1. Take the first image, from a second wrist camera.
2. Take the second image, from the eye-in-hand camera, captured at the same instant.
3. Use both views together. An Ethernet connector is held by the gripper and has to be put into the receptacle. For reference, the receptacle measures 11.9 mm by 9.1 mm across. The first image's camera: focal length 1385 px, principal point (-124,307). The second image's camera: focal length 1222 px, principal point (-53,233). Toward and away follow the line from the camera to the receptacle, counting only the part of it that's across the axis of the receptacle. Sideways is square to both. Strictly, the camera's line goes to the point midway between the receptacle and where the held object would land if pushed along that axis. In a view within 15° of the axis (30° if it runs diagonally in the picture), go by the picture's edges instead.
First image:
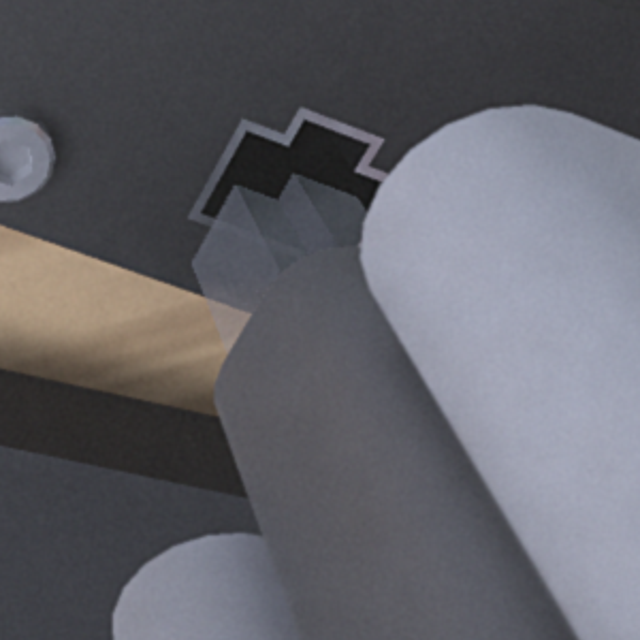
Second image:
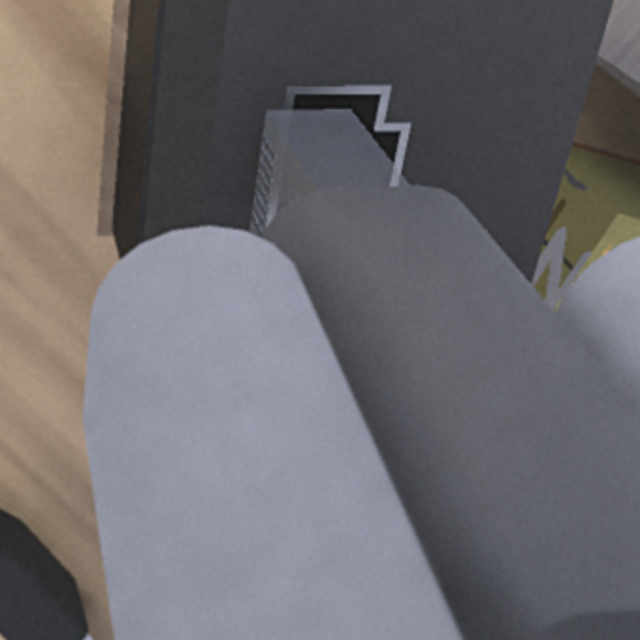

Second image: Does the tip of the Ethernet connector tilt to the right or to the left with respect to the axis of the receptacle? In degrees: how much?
Left, 1°

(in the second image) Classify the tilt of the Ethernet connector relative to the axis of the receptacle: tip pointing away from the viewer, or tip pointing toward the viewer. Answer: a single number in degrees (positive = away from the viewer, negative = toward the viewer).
0

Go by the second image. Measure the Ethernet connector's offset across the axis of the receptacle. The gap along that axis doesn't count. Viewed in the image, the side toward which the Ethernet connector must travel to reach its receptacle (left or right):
Right

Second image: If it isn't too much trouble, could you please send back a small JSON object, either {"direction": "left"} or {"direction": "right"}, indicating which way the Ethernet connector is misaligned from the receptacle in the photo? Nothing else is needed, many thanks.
{"direction": "left"}
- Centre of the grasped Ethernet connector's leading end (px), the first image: (285,249)
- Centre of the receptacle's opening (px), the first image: (296,199)
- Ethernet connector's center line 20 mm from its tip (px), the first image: (367,403)
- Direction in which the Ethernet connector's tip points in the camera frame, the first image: [0.02, -0.49, 0.87]
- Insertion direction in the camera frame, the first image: [0.01, -0.51, 0.86]
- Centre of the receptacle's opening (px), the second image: (326,160)
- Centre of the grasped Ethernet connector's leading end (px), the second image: (297,174)
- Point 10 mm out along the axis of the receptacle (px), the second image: (363,221)
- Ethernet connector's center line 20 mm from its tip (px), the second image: (381,311)
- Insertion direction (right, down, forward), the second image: [-0.01, -0.51, 0.86]
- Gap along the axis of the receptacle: 2.3 mm
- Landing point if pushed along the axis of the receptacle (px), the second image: (289,161)
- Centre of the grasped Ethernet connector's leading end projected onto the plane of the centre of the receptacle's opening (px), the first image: (277,234)

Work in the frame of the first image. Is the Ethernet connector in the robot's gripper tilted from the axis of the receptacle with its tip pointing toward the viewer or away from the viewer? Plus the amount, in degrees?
Away, 1°

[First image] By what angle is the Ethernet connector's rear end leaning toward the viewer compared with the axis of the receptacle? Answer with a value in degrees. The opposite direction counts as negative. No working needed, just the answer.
+1
